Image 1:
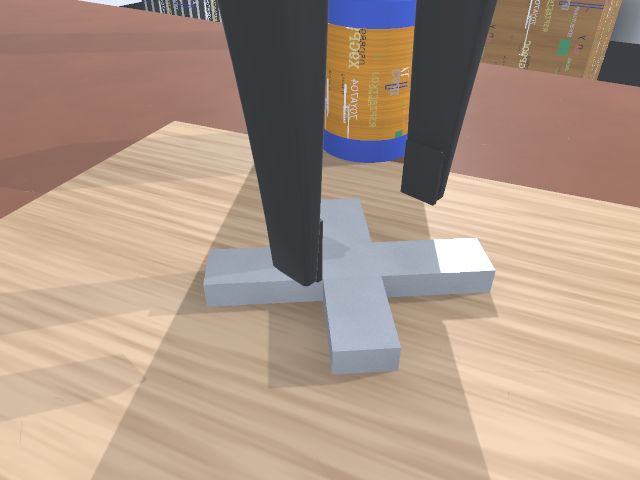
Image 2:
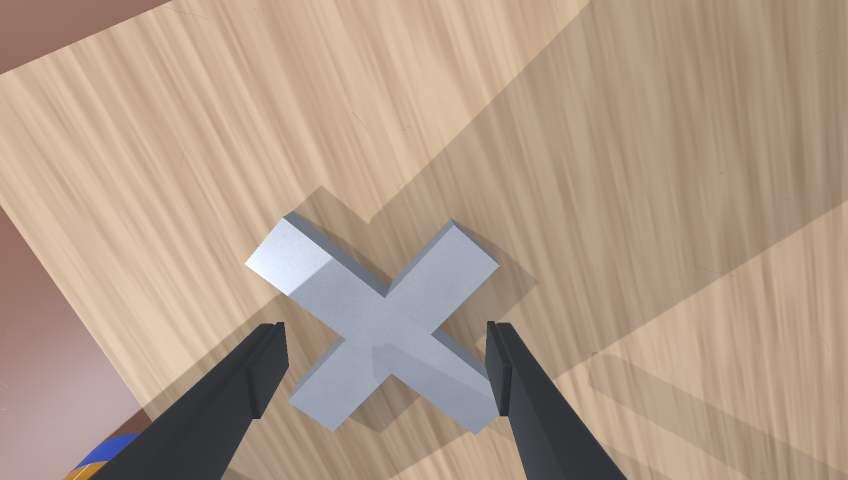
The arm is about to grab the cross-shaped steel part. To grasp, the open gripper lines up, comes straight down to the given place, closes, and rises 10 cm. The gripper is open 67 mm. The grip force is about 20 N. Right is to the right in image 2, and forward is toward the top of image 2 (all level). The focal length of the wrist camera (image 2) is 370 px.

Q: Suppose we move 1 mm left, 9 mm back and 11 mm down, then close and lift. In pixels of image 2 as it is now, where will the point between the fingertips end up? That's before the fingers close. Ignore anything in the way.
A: (387, 349)

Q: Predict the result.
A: The fingers miss it, and close on air.

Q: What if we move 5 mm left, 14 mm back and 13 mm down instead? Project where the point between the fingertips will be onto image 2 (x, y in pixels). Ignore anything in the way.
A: (377, 357)

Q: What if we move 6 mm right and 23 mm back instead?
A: (405, 401)

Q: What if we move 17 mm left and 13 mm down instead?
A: (343, 325)

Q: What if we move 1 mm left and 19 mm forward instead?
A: (383, 292)

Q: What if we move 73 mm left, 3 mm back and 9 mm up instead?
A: (153, 368)
